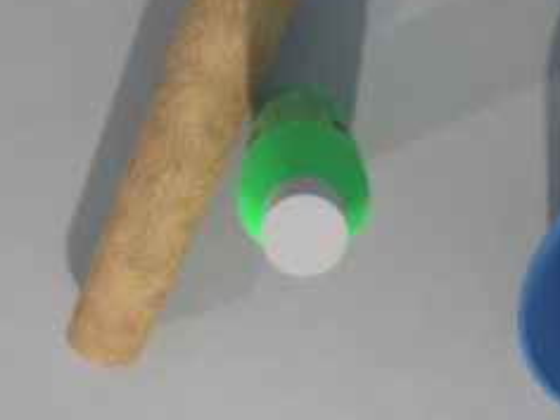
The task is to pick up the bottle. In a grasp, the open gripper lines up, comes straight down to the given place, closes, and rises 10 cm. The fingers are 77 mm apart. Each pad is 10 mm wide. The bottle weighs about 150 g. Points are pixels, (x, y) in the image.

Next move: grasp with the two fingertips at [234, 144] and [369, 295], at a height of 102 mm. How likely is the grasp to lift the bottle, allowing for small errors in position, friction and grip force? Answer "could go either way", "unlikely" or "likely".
likely
